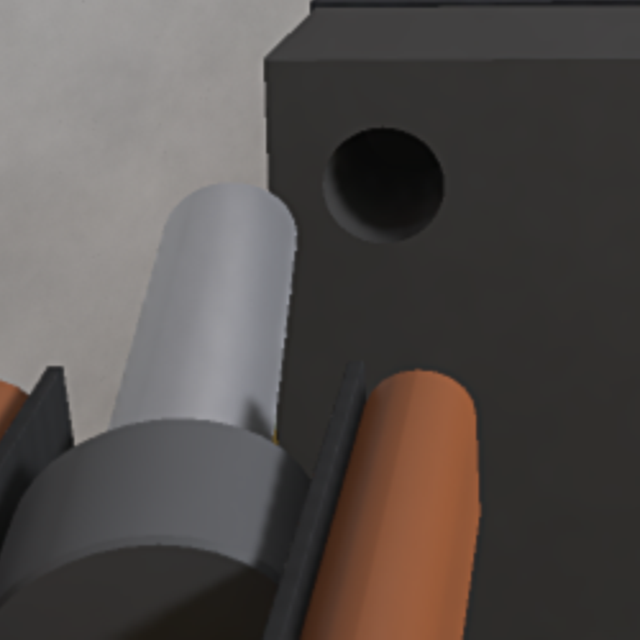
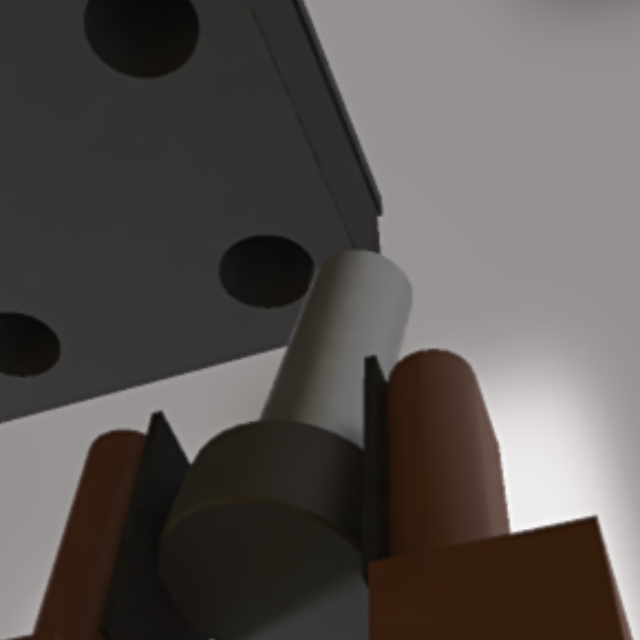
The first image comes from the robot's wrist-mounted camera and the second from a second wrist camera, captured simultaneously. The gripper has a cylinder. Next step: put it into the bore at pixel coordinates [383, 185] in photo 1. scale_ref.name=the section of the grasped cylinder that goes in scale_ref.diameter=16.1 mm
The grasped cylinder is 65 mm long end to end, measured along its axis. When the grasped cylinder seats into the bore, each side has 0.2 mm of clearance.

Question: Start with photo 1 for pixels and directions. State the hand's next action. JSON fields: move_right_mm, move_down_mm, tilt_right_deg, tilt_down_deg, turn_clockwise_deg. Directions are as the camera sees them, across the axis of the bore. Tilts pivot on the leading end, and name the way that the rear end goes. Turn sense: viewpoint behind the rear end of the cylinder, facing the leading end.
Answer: {"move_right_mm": 17.2, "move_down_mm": -1.1, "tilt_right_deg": -9, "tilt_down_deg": -12, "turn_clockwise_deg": 0}
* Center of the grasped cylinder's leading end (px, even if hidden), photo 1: [231, 229]
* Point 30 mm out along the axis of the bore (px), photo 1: [336, 278]
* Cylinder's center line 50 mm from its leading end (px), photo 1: [172, 533]
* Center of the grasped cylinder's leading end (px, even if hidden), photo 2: [364, 287]
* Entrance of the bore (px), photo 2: [266, 272]
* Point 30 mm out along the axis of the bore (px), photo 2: [264, 401]
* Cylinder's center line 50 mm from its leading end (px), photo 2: [295, 501]
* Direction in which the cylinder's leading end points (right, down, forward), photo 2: [0.24, -0.60, 0.77]
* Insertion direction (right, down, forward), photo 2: [0.01, -0.72, 0.70]
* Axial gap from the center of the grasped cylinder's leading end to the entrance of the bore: 11.9 mm
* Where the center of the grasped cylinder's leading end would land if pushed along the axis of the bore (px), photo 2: [360, 239]
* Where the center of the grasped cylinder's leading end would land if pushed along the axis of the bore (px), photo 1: [257, 195]

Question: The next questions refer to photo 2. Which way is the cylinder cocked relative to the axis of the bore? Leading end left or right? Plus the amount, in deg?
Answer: Right, 12.5 degrees

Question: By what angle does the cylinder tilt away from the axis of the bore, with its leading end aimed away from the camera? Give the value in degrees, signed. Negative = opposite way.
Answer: +8.5

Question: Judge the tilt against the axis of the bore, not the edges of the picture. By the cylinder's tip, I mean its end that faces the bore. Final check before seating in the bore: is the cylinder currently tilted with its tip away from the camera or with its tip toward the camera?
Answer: It is tilted with its tip 8.5° away from the camera.
